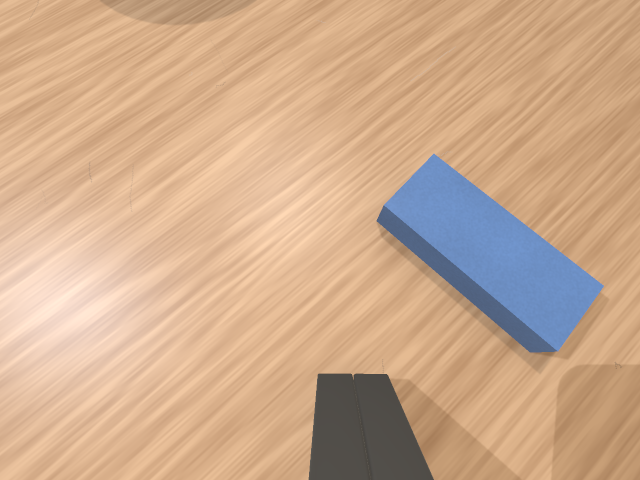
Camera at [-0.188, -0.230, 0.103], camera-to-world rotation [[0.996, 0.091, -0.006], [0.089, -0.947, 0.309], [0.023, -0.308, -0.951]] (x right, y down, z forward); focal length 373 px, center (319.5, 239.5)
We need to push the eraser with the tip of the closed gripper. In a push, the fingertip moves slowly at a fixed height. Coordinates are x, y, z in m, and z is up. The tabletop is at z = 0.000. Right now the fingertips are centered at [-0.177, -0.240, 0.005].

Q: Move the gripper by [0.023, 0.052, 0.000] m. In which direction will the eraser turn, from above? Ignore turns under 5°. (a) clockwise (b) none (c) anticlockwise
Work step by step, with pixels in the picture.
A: The push goes from [351, 407] to [444, 217].
In the picture, it goes mostly up.
The center of mass is at [480, 250].
The push's line passes left of the center of mass.
Pushing up, left of the center of mass, turns it clockwise.
Answer: a

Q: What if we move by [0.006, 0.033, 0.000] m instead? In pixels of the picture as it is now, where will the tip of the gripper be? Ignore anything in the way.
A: [380, 275]

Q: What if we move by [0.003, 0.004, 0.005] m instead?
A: [368, 393]
